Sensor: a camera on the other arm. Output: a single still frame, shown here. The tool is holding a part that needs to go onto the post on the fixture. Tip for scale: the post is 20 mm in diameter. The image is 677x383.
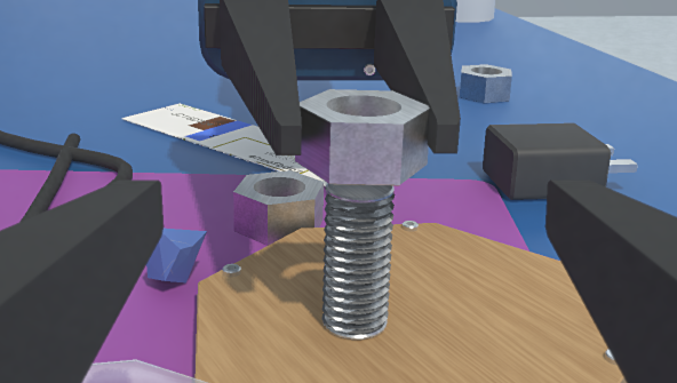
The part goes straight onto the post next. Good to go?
Yes. It's lined up and straight, so slide it straight on.
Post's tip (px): [360, 185]
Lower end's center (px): [361, 163]
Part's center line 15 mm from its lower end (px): [363, 112]
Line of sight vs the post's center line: 68°
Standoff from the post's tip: 6.4 mm
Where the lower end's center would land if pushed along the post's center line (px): [360, 185]
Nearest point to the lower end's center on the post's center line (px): [361, 163]
